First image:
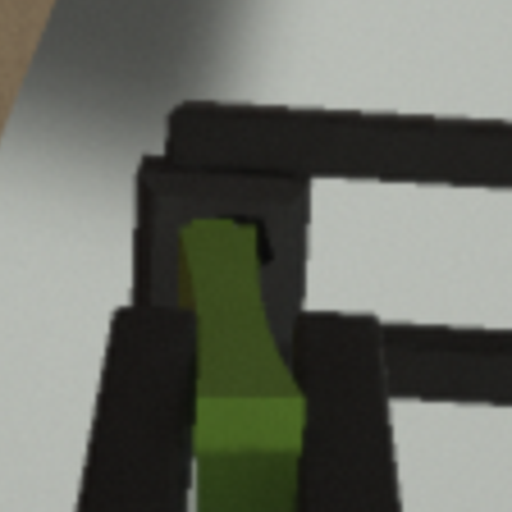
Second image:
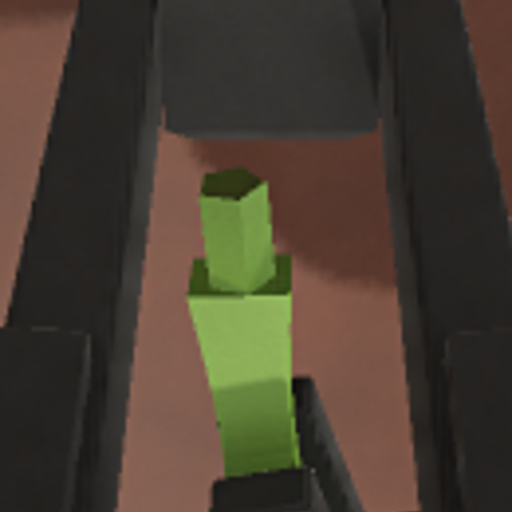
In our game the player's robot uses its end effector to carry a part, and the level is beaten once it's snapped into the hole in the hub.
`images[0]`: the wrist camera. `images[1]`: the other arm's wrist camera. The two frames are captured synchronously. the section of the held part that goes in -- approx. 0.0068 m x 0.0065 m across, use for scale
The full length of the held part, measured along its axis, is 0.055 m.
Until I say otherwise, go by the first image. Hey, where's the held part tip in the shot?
(211, 245)
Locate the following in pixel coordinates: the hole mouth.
(238, 246)
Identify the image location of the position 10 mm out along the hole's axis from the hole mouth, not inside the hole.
(238, 265)
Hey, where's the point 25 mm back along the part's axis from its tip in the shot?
(224, 325)
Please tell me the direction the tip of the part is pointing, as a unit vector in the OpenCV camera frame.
[-0.07, -0.19, 0.98]
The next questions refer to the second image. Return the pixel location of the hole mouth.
(250, 107)
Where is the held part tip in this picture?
(230, 183)
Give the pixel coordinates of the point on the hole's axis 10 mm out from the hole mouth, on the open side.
(251, 194)
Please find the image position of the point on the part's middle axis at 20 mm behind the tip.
(248, 341)
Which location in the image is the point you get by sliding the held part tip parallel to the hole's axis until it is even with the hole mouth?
(228, 91)
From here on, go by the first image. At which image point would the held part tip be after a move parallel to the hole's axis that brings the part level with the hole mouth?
(213, 225)
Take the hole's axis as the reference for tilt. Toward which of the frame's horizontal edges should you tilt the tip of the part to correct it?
Toward the bottom edge
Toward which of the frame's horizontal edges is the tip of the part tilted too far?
Toward the top edge
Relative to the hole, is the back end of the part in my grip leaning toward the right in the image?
Yes
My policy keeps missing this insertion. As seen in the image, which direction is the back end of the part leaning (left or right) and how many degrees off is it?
Right, 4 degrees
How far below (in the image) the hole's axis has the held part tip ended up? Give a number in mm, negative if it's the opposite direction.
-2.3
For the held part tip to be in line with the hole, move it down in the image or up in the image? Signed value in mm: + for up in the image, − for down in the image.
-2.3
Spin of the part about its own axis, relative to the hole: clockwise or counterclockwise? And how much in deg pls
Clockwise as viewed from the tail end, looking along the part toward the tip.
2° counterclockwise
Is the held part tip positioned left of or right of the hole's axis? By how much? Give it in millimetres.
2.8 mm left
